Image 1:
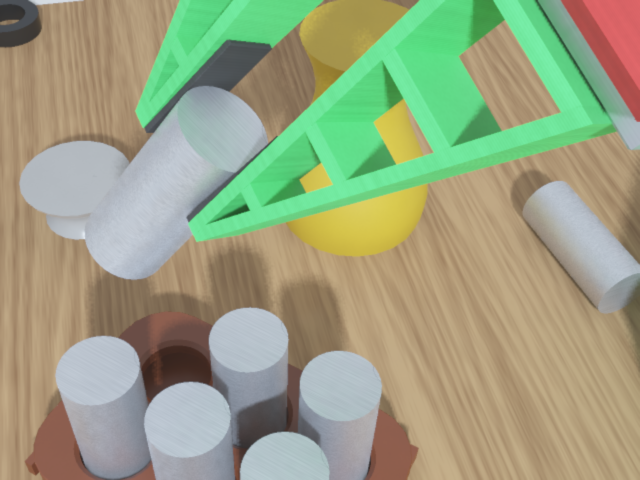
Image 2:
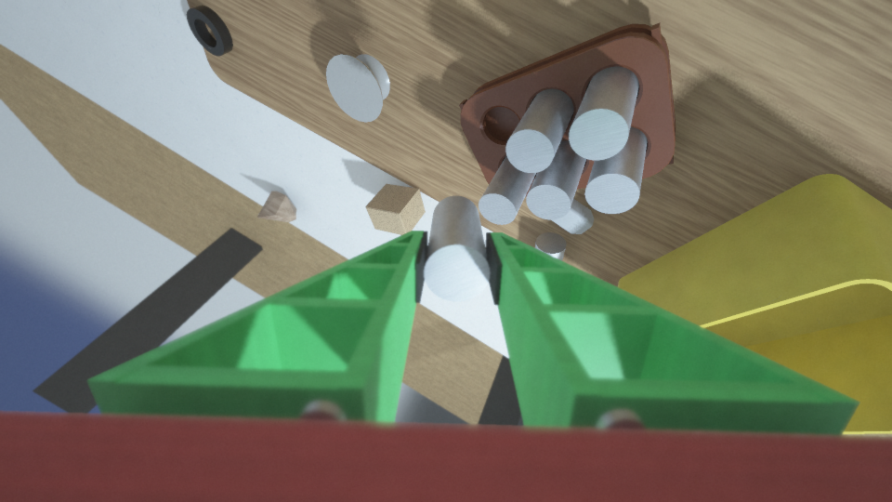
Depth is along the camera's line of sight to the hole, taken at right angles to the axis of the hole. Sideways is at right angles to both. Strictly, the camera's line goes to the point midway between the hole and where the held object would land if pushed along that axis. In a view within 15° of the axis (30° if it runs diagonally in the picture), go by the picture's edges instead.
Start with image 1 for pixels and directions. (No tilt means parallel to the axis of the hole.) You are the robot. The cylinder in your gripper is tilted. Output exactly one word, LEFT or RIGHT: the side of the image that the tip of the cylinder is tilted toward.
LEFT
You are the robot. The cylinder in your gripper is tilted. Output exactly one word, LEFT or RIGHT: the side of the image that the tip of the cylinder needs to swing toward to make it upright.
RIGHT
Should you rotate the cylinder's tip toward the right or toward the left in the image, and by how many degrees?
Toward the right, 29°
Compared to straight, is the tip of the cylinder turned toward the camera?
No
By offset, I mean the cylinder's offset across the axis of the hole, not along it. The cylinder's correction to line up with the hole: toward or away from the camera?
Away
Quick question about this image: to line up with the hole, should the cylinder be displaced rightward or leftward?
It should be displaced rightward.
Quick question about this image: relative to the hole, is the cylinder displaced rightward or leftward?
It's displaced leftward.
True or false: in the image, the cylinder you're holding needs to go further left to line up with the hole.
False
